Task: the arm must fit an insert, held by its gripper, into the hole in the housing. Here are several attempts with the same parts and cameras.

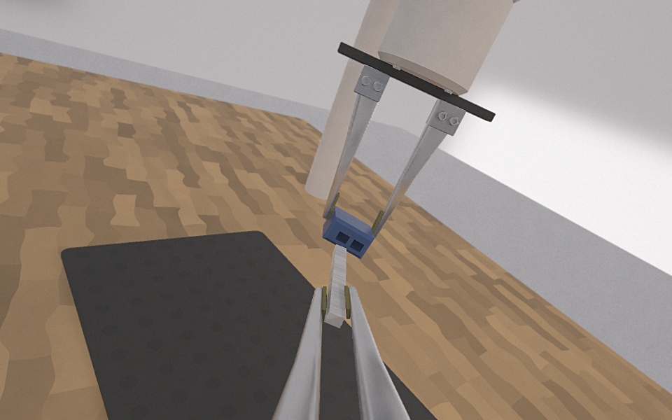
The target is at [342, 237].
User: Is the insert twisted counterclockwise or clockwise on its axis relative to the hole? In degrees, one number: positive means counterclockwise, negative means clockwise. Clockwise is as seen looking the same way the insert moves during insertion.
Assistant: 7
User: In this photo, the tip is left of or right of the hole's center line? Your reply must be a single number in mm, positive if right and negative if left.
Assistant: -2.3
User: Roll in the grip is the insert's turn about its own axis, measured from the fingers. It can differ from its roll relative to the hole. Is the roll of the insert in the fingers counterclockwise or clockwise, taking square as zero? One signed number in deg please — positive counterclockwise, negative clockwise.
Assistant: -26
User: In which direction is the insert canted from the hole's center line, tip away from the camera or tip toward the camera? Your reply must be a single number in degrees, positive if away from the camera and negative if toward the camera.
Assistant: 2
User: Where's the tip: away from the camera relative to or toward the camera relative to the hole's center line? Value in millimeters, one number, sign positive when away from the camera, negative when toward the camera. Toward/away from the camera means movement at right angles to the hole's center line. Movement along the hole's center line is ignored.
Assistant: 3.2
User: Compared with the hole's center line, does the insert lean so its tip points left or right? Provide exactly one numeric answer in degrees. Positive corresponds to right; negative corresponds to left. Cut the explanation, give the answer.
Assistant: 2

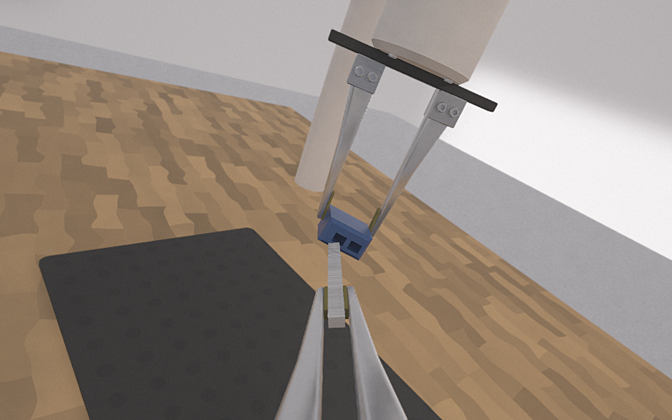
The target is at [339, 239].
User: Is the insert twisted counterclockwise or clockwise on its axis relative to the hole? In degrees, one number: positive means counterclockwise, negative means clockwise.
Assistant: 32
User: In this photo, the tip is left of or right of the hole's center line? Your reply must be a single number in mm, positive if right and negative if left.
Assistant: -3.8
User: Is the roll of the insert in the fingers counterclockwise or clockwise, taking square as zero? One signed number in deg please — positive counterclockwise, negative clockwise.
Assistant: 0
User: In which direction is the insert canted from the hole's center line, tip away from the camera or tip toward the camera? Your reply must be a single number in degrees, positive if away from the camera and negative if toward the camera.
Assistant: 2
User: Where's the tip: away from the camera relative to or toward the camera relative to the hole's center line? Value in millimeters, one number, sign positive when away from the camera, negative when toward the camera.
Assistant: 4.3
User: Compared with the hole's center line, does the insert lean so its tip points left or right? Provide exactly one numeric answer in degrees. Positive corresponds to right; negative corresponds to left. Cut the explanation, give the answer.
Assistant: 1

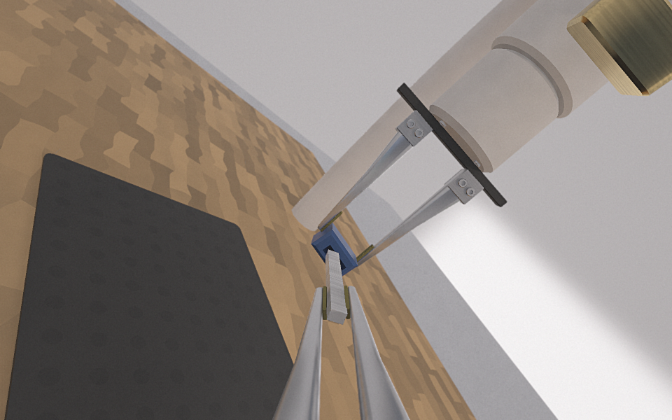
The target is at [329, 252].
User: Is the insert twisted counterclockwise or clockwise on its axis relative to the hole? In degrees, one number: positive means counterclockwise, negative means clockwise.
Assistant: 35
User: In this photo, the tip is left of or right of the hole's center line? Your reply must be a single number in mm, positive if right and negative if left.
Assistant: 1.6
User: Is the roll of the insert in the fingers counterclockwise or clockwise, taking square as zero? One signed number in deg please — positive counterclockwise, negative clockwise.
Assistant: -22
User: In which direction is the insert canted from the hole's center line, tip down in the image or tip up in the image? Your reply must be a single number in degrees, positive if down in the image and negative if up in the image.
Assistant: -3
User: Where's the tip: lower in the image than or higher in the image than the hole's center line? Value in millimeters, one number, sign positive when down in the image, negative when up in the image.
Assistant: -1.2
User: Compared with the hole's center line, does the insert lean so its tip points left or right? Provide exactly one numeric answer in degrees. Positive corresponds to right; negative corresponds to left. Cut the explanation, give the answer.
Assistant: -2

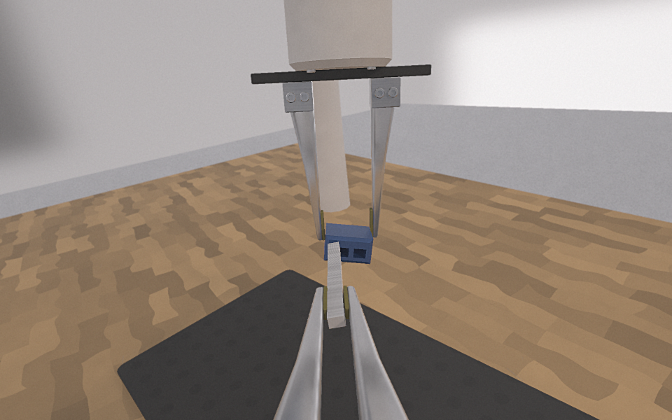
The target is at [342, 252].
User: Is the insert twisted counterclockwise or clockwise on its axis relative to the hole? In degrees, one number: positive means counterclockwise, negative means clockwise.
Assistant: 15
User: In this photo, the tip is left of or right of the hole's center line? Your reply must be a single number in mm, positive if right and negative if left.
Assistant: -5.1
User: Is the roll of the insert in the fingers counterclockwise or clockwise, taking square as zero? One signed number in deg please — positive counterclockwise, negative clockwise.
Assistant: 8
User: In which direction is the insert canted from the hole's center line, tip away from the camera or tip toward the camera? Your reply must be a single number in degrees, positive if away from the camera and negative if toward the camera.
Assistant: -2
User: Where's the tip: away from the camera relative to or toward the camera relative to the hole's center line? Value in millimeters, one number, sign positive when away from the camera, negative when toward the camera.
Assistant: -5.0
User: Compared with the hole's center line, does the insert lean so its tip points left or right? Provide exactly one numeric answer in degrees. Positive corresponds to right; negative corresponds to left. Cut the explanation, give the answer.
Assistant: 0
